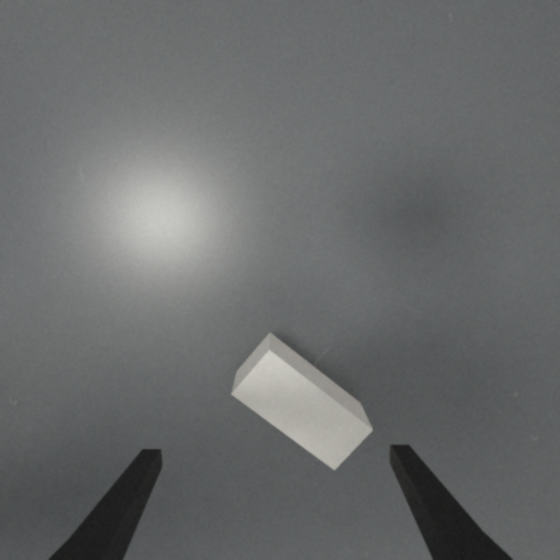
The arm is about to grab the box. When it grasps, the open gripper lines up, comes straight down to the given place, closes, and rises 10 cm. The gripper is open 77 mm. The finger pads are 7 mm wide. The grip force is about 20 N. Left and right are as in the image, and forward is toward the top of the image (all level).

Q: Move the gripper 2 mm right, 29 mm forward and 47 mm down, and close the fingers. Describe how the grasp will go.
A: The fingers miss it, and close on air.
